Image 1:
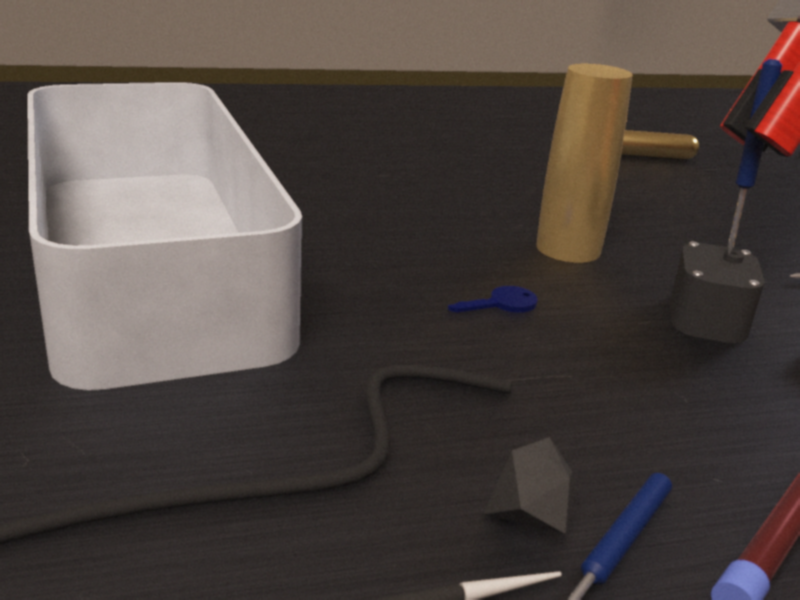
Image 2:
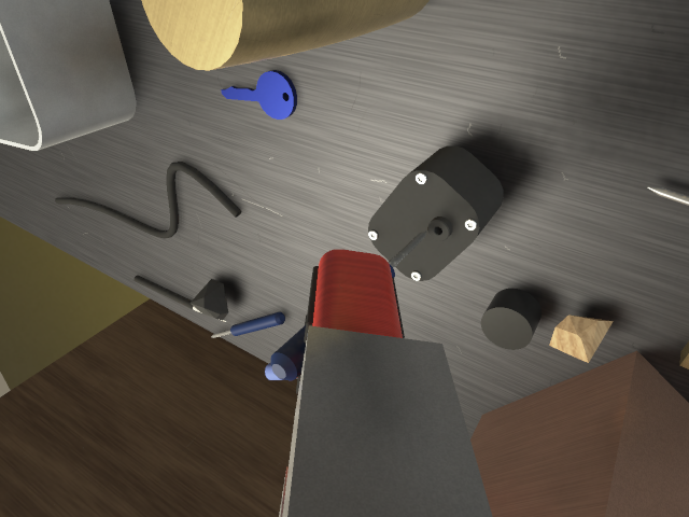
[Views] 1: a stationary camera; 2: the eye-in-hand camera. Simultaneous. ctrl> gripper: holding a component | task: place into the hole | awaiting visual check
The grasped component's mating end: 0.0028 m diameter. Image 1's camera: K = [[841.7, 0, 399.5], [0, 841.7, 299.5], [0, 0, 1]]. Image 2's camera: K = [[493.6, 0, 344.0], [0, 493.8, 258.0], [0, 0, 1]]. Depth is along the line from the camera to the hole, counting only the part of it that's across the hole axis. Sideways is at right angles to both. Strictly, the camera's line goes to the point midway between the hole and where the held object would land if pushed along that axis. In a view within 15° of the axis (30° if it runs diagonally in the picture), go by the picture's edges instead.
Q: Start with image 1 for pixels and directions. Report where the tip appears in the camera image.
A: (728, 254)
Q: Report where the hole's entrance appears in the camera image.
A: (734, 253)
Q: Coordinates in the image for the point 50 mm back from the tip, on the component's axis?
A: (751, 153)
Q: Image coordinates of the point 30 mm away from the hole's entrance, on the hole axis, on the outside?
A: (750, 195)
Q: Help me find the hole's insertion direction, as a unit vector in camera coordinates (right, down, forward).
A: [-0.07, 0.88, 0.46]
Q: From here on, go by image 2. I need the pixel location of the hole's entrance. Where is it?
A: (438, 231)
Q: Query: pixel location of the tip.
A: (426, 231)
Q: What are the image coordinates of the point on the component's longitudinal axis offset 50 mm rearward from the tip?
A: (362, 291)
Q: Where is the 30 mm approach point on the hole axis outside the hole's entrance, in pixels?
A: (402, 269)
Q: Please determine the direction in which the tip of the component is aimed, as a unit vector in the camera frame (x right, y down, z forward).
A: [0.52, -0.42, 0.74]
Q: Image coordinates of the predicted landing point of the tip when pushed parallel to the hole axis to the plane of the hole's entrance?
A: (426, 231)
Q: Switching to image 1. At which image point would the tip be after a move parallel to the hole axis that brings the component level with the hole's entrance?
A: (728, 255)
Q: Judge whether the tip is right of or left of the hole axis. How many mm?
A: Left, 2.4 mm
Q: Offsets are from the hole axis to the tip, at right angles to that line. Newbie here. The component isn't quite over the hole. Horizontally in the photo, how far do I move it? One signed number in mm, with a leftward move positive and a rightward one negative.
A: -2.4 mm
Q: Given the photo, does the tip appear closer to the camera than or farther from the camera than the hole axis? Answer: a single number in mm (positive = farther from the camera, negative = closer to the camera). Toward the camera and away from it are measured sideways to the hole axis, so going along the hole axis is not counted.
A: -4.3
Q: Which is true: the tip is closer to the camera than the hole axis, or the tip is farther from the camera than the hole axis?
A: Closer
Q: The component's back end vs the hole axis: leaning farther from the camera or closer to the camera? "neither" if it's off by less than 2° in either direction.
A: Farther
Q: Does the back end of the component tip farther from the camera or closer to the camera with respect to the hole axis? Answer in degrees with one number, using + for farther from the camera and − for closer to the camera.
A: 3
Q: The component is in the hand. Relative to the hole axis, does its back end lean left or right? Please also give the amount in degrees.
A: Left, 2°
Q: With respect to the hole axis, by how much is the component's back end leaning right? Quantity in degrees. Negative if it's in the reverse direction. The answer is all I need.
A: -2
